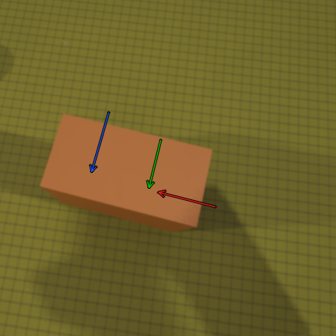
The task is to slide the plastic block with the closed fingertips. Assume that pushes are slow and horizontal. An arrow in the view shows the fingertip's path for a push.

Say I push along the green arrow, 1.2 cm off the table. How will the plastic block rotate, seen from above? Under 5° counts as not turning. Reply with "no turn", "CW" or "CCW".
CW
